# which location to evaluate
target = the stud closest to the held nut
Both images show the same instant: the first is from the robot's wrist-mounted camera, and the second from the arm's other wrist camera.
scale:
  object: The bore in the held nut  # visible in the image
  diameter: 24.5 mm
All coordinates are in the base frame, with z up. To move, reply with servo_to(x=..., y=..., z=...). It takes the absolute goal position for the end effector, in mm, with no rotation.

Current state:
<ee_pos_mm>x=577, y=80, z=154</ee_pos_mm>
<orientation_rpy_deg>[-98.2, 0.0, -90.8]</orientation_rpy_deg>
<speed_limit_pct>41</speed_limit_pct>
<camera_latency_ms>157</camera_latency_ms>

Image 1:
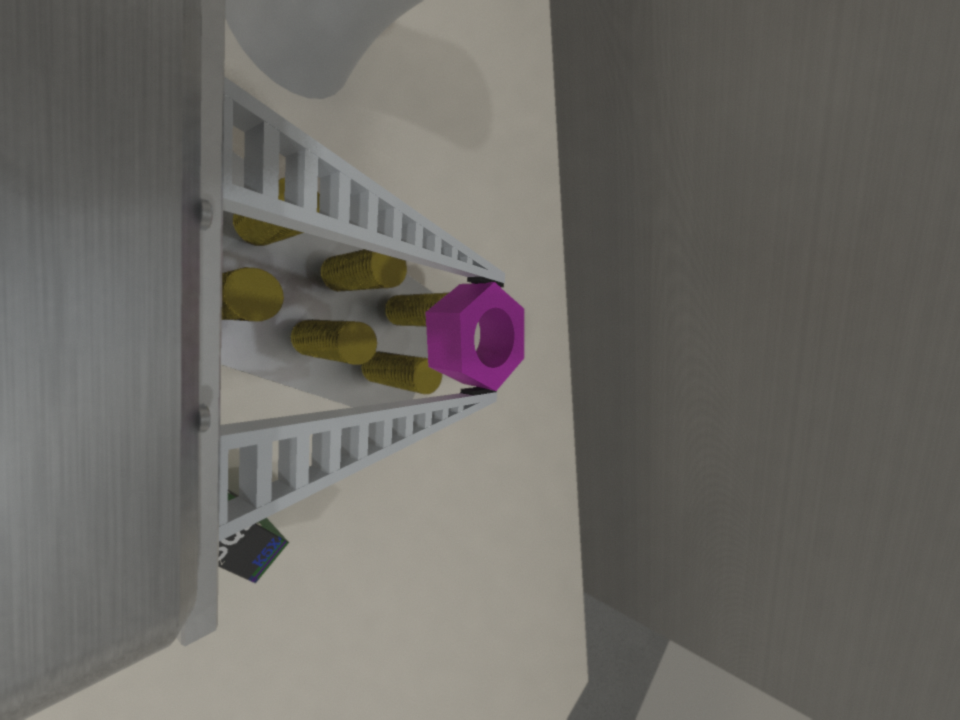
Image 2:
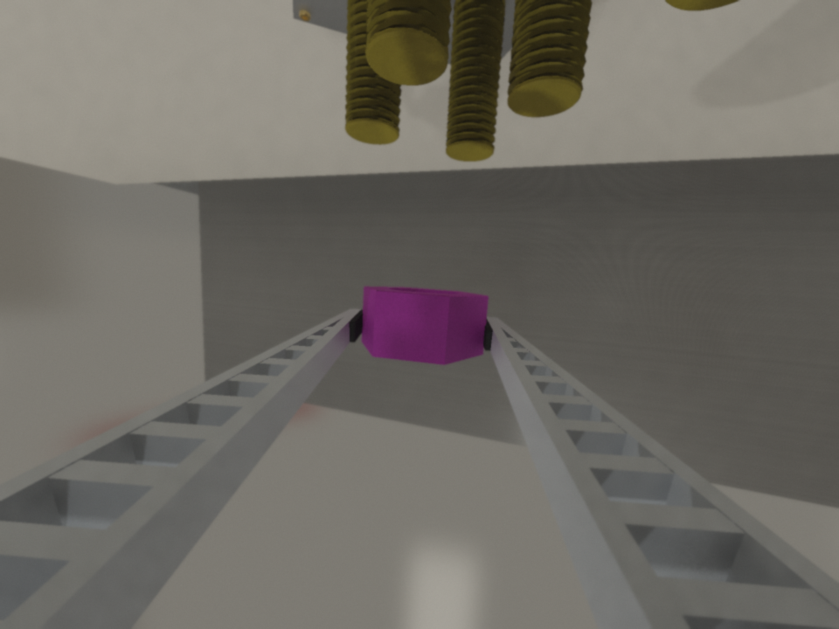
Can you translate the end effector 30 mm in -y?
servo_to(x=577, y=50, z=154)
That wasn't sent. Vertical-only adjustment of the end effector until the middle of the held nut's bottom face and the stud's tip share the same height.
servo_to(x=577, y=80, z=90)
